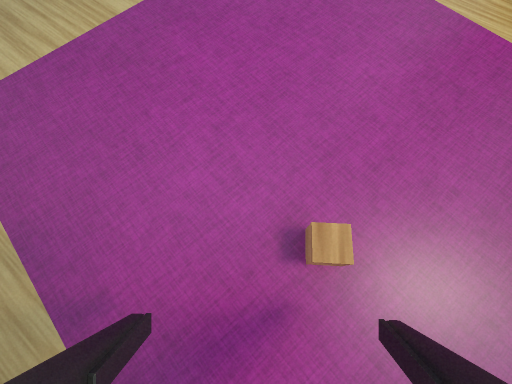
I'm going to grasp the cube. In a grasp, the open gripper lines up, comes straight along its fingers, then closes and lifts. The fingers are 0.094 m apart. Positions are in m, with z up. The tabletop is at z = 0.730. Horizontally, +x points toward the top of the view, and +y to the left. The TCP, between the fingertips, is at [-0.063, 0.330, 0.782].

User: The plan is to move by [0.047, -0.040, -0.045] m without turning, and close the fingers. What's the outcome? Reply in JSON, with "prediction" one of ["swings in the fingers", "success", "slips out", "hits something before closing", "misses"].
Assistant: {"prediction": "success"}

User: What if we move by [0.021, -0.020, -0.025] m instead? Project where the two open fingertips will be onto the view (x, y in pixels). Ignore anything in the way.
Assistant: [214, 271] and [388, 275]

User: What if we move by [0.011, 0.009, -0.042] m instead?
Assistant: [171, 289] and [327, 292]

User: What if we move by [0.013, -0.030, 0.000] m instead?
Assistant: [225, 288] and [445, 293]

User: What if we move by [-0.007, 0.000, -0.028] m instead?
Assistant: [173, 327] and [355, 333]
